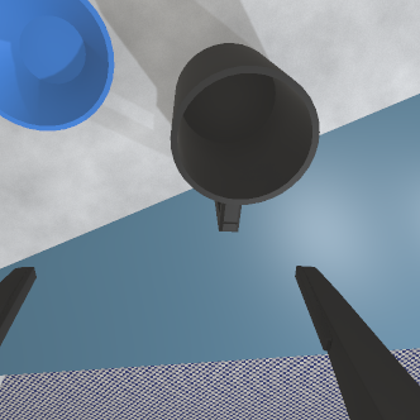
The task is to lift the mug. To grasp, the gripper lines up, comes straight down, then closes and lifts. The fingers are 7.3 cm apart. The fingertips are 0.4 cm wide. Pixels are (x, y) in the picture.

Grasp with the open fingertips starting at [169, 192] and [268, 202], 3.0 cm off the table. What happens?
It's held firmly, and lifts cleanly.
